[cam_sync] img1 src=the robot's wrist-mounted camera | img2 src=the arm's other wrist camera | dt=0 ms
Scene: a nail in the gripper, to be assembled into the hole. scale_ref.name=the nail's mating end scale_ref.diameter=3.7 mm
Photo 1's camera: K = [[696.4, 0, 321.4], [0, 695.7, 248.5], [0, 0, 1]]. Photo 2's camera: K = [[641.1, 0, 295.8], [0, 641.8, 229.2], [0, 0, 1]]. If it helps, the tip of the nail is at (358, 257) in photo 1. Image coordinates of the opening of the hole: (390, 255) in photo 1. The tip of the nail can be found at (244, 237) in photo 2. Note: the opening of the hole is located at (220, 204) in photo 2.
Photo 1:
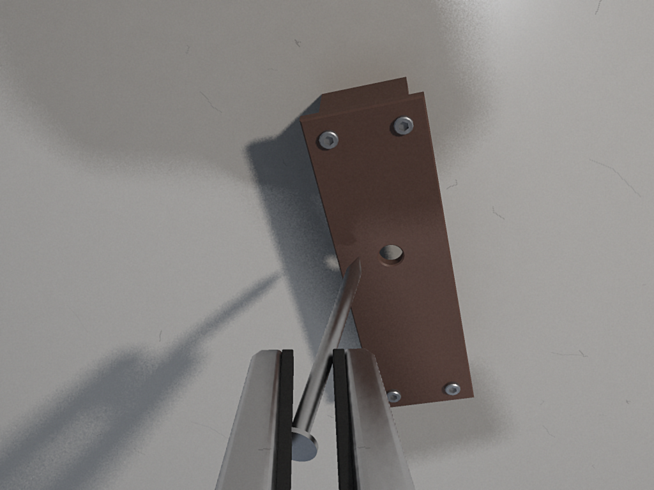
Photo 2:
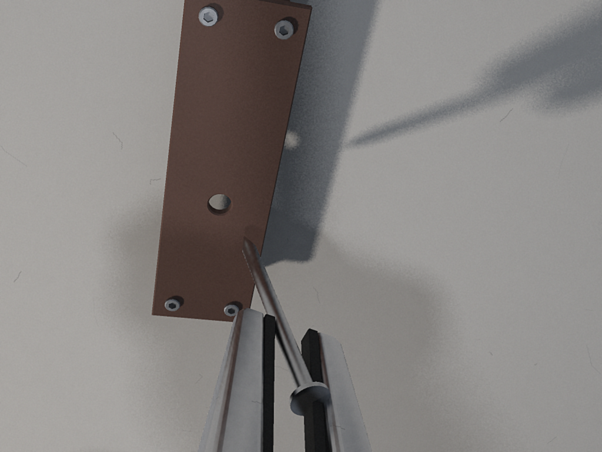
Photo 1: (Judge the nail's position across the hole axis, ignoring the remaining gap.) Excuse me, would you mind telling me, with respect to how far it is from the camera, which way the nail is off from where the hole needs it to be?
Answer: Too near the camera
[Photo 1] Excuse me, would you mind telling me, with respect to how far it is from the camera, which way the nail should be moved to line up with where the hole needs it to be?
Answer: Farther from the camera
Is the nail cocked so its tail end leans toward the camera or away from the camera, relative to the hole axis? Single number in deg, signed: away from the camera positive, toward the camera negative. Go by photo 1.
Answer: +2.8
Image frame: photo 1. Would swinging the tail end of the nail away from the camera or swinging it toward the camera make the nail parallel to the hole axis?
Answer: Toward
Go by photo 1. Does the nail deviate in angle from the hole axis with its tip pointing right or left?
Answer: Right
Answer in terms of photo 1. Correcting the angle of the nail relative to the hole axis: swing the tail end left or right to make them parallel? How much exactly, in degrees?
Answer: Right, 10.6°
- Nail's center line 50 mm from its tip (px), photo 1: (303, 420)
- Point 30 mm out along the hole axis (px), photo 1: (393, 335)
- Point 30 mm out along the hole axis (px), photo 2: (220, 274)
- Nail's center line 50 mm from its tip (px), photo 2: (301, 377)
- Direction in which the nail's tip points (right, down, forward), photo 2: [-0.29, -0.54, 0.79]
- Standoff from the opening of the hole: 6.2 mm
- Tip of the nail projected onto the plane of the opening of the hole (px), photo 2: (243, 224)
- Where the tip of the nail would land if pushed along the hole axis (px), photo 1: (359, 243)
